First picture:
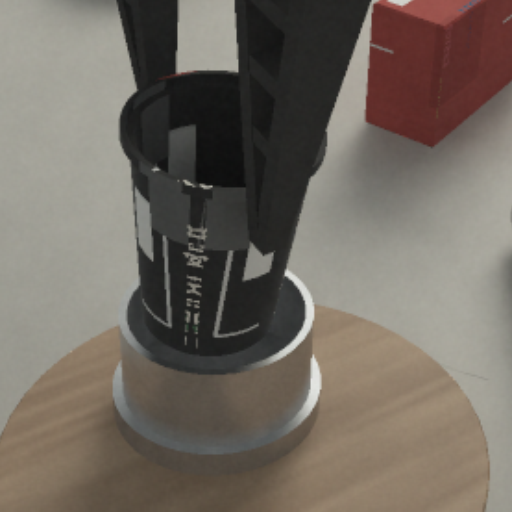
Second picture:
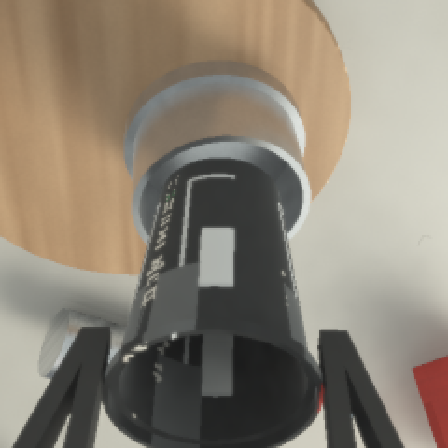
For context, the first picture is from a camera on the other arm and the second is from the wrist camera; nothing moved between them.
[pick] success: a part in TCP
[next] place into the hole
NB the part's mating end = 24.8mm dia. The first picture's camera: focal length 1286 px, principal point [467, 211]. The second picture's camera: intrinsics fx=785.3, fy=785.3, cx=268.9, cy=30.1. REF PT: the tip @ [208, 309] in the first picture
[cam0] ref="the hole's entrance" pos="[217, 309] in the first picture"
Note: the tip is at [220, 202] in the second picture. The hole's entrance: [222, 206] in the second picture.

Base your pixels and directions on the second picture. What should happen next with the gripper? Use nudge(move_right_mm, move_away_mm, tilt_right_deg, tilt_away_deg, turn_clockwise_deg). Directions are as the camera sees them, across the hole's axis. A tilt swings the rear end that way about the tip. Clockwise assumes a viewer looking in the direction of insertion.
nudge(0.4, 2.4, 6, -1, 0)
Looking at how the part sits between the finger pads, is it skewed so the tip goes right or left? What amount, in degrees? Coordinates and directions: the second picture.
0°
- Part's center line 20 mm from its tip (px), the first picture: [215, 229]
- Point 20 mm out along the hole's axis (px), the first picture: [216, 225]
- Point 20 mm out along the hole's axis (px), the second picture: [231, 282]
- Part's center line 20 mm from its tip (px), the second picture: [217, 282]
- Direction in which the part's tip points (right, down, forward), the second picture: [-0.03, -0.54, 0.84]
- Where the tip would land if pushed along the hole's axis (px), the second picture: [219, 198]
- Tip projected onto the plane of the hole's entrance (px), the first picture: [208, 315]
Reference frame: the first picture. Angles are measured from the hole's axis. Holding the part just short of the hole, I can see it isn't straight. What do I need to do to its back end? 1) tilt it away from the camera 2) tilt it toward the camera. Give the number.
1
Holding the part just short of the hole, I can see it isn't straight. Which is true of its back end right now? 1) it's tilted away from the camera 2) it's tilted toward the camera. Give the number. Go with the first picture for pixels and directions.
2
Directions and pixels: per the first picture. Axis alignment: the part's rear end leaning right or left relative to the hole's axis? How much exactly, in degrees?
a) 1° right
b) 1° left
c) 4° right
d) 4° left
c
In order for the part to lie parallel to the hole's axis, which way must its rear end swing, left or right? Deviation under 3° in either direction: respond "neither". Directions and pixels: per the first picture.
Left
